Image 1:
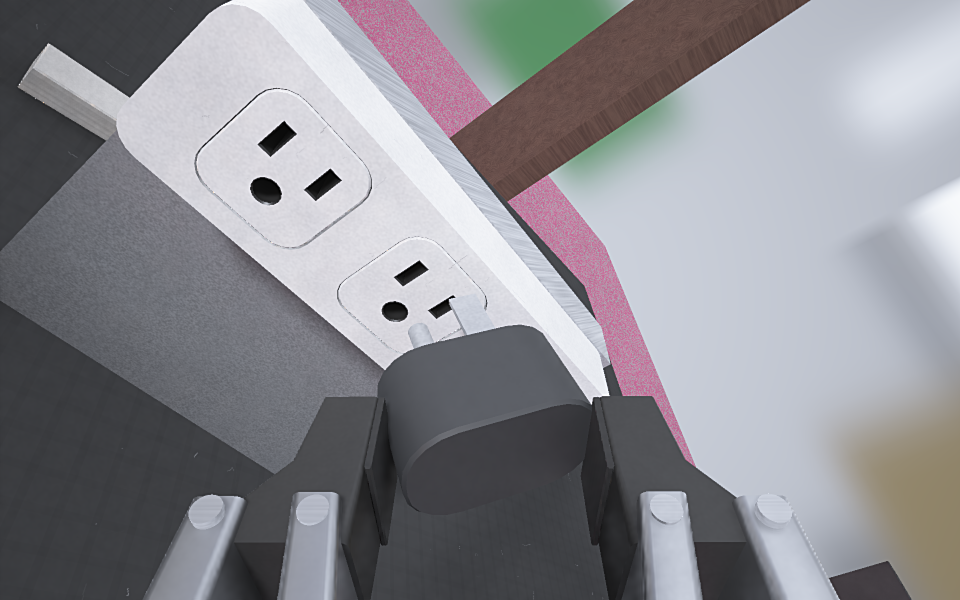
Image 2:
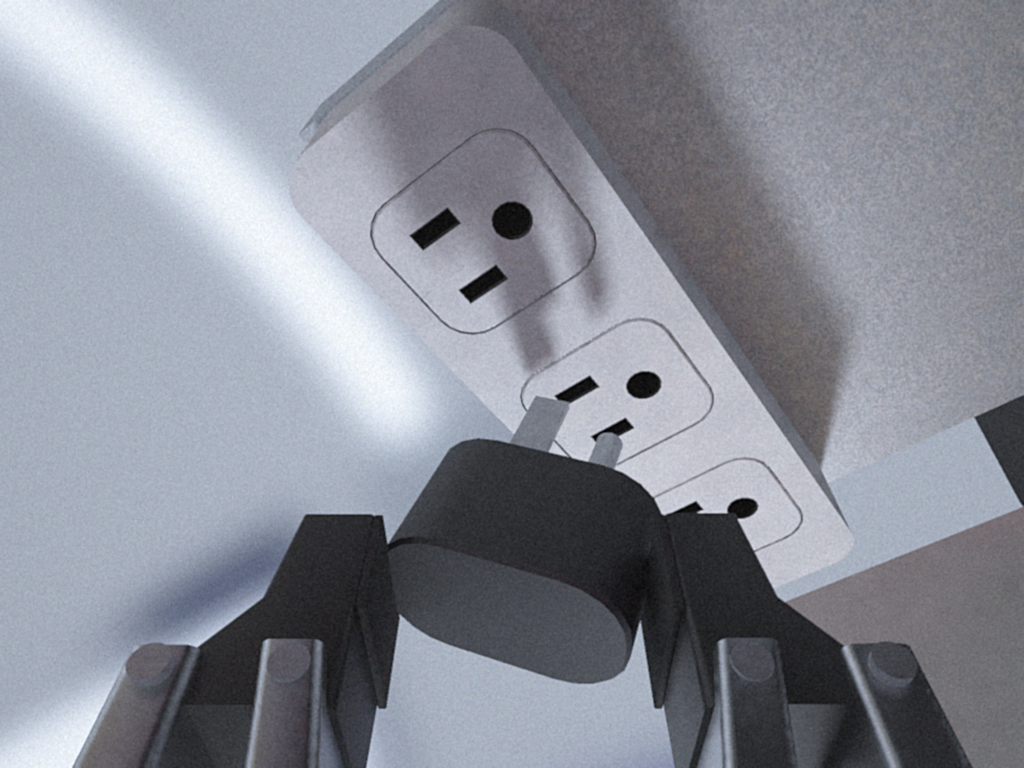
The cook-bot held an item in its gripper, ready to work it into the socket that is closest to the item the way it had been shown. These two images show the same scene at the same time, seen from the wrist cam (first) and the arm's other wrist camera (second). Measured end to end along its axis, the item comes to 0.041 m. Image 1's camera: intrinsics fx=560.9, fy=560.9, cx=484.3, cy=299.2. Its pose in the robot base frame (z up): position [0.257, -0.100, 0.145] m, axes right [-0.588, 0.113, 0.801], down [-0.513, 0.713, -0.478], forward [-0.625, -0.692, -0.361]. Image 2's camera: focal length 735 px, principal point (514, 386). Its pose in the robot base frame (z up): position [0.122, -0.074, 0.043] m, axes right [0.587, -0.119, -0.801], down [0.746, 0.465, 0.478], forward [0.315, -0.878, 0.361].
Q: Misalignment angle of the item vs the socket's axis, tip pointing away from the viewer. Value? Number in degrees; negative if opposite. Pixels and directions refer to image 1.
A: 4

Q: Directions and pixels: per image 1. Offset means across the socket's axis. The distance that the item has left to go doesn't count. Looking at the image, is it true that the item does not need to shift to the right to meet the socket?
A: Yes

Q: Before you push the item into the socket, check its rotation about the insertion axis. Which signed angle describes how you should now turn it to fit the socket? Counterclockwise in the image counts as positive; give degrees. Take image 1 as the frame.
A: +36°

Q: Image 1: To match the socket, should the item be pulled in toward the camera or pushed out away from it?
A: Pushed out
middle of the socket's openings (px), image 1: (412, 300)
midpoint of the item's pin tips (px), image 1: (441, 324)
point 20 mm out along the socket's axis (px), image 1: (402, 355)
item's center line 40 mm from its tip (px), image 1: (503, 456)
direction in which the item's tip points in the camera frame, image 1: [-0.34, -0.56, 0.76]
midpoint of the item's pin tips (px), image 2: (579, 434)
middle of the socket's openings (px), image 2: (617, 399)
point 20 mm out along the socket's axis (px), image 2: (630, 472)
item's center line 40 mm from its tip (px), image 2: (501, 608)
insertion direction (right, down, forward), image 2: [0.00, -0.60, 0.80]
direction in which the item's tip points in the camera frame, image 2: [0.34, -0.57, 0.75]
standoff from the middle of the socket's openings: 0.0097 m
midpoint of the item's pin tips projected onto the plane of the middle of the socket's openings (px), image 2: (575, 401)
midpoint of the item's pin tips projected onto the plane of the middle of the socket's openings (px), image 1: (444, 299)
